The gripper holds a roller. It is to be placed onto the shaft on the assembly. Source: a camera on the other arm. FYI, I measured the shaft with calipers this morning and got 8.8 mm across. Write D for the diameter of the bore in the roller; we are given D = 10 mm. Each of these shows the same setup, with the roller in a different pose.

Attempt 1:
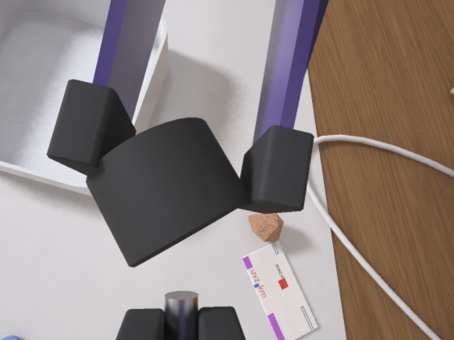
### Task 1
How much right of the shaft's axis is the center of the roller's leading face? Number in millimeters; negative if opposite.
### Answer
2.8
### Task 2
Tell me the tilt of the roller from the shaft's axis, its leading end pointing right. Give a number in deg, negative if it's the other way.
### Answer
29.5
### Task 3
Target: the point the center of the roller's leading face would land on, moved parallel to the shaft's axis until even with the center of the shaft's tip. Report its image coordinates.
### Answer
(192, 302)
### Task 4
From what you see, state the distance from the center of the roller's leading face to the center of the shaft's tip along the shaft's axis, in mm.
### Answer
15.9

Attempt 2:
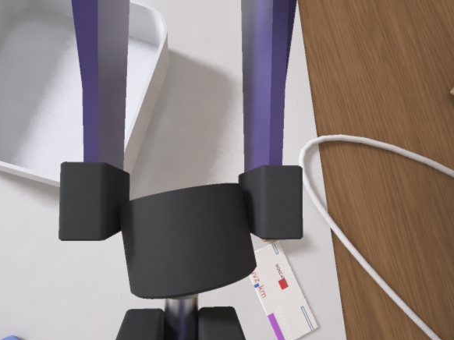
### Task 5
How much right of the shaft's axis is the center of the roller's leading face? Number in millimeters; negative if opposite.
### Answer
3.5
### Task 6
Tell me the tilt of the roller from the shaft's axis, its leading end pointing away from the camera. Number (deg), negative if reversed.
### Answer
0.5
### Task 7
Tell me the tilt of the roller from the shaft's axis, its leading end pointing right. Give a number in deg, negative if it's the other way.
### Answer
10.7
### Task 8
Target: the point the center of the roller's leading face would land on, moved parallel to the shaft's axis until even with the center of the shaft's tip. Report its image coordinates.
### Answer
(195, 295)
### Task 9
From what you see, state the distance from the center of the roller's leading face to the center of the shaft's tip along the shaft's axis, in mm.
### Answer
4.2

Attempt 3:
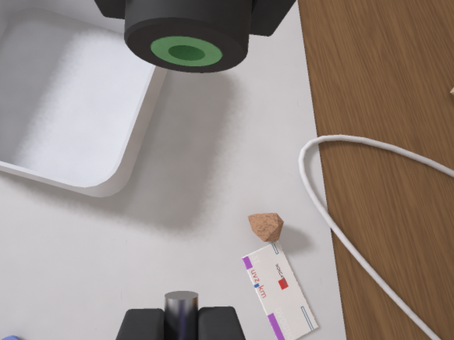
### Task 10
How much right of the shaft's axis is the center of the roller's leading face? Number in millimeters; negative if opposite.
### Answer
0.8
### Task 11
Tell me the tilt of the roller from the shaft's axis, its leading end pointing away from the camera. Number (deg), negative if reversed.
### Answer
13.8
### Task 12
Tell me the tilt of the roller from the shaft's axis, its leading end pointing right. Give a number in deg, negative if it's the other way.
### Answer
-3.5
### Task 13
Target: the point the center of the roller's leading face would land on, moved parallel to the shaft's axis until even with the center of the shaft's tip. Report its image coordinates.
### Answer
(184, 301)
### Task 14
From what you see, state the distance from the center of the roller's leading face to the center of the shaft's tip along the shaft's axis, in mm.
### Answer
63.8

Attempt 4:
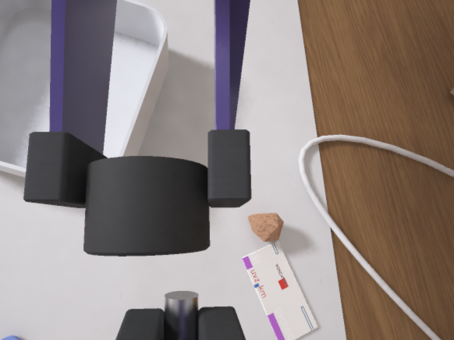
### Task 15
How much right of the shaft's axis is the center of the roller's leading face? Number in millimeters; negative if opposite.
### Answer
-8.6
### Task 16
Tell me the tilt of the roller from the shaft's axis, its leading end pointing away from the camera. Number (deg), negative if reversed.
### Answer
-0.5
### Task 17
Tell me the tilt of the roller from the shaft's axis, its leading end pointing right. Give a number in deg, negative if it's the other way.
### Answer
0.9
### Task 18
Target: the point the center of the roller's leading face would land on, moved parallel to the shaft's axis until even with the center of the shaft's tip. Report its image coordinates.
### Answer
(148, 293)
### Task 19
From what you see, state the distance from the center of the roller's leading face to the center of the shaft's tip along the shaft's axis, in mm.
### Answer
11.3

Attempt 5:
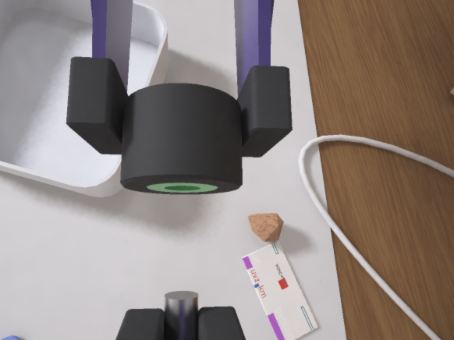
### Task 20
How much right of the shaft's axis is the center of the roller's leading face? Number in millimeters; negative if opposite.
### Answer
0.0
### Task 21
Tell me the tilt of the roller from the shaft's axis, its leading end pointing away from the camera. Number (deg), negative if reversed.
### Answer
0.0
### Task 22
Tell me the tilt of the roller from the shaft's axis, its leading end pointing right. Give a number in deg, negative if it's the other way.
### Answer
0.0
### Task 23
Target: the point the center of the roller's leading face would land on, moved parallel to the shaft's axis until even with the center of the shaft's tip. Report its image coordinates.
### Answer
(181, 294)
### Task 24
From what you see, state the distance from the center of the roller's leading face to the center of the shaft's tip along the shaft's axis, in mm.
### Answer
27.8

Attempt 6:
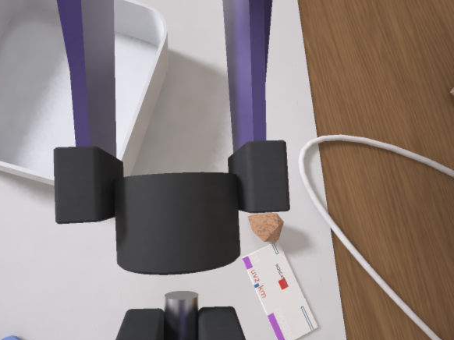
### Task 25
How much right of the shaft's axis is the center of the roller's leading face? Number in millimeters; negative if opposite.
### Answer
-0.5
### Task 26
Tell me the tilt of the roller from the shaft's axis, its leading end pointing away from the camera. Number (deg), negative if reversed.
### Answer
5.9
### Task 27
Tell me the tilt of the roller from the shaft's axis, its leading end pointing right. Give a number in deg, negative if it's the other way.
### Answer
3.2
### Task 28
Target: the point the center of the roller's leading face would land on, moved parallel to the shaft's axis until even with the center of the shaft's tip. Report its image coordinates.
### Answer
(179, 293)
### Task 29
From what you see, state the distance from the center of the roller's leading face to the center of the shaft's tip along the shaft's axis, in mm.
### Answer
9.1

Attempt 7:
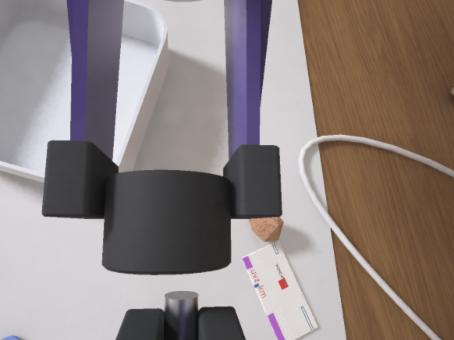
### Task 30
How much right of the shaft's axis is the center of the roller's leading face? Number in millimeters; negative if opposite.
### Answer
-3.5
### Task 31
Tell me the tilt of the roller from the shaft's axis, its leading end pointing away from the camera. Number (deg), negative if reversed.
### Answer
-0.4
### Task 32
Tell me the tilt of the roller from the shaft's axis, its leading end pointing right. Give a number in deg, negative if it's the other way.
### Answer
0.0
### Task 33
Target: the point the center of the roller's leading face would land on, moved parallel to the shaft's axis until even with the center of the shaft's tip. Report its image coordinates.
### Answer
(168, 295)
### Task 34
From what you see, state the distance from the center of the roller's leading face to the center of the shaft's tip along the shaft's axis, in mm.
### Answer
7.8

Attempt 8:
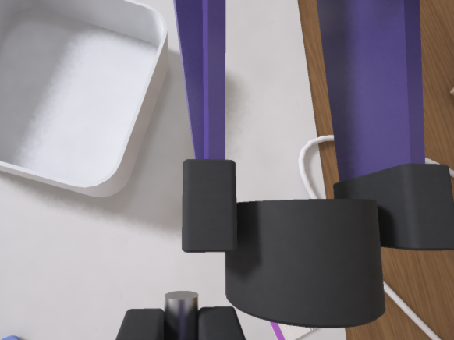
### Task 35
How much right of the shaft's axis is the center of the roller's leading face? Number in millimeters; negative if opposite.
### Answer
27.9
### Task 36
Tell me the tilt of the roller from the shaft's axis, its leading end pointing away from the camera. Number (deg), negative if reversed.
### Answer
1.7
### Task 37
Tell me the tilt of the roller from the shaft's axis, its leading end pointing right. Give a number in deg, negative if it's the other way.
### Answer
0.3
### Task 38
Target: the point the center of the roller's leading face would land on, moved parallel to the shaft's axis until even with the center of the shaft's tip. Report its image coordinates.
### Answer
(298, 305)
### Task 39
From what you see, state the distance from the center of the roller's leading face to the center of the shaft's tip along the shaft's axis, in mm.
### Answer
1.3
